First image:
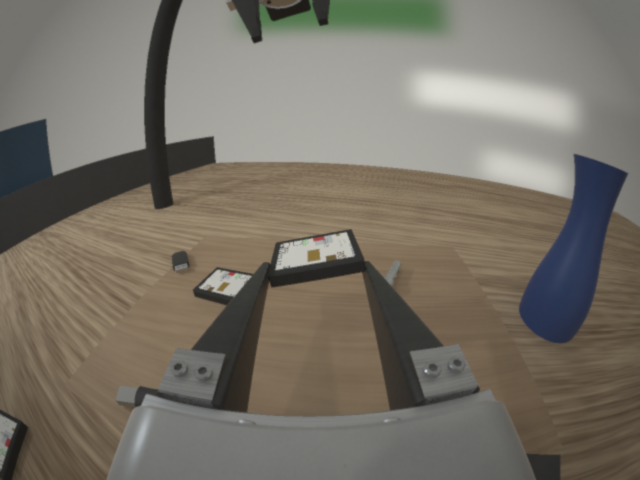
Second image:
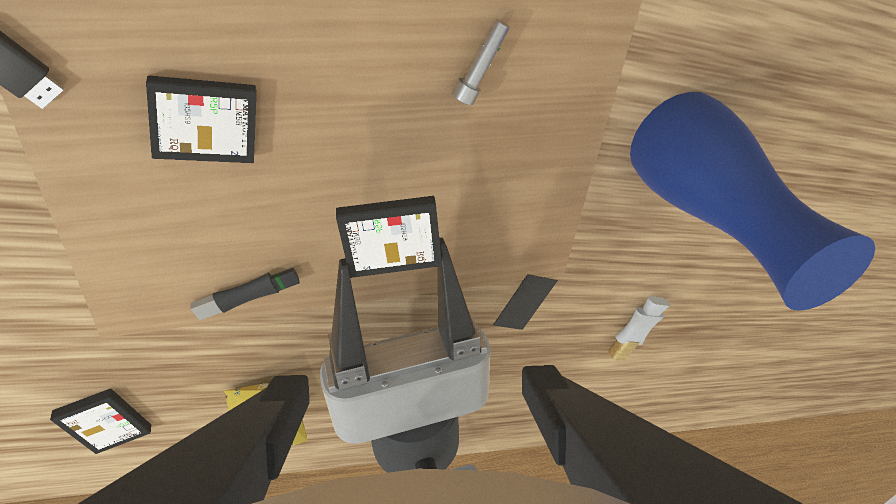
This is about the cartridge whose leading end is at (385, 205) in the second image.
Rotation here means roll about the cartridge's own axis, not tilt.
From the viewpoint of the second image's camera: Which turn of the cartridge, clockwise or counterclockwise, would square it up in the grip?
Counterclockwise
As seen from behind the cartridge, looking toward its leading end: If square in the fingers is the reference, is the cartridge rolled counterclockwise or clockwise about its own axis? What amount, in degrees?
Counterclockwise, 10 deg
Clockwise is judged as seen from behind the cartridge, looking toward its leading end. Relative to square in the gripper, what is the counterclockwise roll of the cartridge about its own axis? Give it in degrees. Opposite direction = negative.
10
